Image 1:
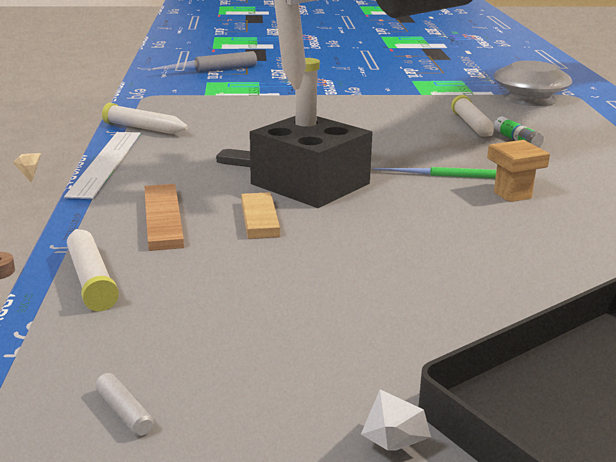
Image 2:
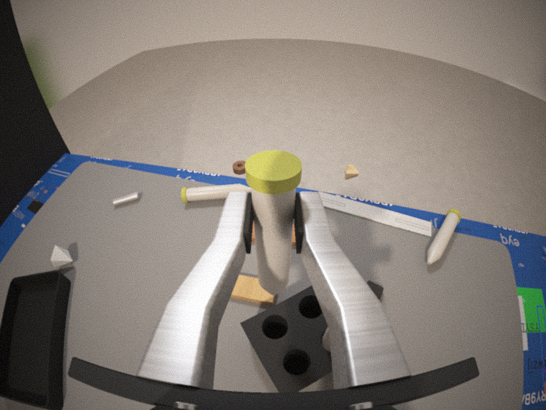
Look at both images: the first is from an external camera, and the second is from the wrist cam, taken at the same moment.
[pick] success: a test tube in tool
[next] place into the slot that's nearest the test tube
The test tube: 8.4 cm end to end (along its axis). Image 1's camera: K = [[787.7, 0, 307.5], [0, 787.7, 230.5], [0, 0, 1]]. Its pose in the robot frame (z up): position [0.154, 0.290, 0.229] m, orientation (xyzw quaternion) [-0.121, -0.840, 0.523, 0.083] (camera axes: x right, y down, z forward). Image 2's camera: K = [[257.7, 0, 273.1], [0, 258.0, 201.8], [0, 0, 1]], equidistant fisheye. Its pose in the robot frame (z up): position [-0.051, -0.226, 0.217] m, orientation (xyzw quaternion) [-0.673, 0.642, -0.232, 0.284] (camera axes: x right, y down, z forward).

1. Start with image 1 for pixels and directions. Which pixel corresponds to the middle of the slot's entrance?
(310,140)

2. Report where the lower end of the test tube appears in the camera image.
(296,88)

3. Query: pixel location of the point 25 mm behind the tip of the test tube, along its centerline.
(292,52)

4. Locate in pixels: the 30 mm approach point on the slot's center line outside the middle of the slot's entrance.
(310,99)

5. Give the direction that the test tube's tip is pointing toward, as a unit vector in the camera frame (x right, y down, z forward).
[0.11, 0.90, 0.43]

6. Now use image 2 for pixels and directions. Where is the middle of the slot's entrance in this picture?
(274,326)

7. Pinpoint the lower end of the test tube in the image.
(273,292)

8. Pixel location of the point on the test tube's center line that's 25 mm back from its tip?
(273,267)

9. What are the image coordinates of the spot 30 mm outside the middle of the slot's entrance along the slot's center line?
(272,313)

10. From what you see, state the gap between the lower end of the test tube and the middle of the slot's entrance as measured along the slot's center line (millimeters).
38.3 mm

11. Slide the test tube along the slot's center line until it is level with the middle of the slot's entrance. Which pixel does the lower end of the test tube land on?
(276,313)

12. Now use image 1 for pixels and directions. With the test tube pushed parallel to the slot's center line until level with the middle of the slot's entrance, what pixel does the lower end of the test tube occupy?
(296,141)

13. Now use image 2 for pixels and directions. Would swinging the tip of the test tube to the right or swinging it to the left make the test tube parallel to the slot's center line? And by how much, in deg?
right, 3.9°

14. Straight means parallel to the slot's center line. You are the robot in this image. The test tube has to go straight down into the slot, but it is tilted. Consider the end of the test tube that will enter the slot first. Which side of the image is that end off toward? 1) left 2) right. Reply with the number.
1

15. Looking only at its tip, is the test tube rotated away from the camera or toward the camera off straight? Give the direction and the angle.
Toward the camera, 5.8°

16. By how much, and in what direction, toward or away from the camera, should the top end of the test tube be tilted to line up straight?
5.8° toward the camera

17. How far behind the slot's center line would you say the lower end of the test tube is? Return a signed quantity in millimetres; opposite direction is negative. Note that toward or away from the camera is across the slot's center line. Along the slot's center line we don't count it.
9.8

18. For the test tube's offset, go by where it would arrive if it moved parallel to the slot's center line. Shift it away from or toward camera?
Toward

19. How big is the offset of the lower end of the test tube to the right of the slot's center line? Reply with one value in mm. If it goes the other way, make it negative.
2.5

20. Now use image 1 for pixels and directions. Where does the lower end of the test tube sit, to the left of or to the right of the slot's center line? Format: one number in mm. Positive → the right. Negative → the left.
-9.7
